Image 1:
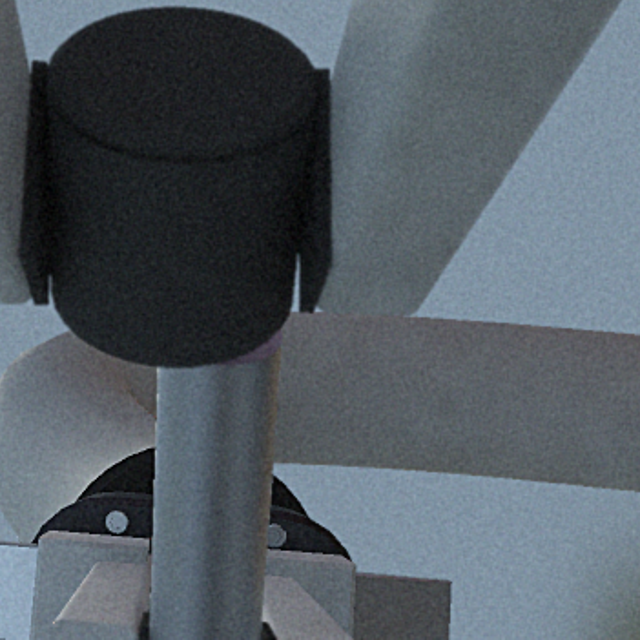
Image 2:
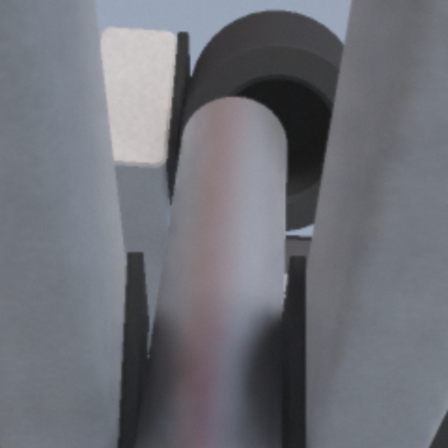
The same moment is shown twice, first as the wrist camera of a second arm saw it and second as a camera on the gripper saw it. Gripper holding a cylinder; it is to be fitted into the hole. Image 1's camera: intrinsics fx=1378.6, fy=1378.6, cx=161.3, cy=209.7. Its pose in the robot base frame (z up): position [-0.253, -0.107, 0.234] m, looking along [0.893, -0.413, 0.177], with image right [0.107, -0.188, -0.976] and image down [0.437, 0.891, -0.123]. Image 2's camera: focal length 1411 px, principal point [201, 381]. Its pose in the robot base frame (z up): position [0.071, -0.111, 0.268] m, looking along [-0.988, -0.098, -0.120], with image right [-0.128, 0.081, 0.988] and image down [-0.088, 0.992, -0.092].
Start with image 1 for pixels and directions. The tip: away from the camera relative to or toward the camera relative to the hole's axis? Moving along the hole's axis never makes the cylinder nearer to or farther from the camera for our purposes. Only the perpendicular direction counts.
away
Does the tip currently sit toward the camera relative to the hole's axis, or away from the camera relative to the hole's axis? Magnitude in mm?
0.8 mm away
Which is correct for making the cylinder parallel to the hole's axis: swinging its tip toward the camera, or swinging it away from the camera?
toward
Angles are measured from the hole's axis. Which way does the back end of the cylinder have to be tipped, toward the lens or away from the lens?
Away from the lens
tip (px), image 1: [221, 333]
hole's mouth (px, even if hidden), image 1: [172, 288]
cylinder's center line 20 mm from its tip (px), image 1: [213, 482]
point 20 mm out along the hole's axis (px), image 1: [165, 422]
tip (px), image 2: [234, 146]
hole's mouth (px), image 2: [276, 140]
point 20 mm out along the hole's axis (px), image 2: [278, 181]
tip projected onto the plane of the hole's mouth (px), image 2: [234, 133]
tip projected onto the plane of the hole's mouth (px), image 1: [224, 287]
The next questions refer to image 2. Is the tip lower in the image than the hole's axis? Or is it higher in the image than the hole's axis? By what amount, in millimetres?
0.9 mm higher
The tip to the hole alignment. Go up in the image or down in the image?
down
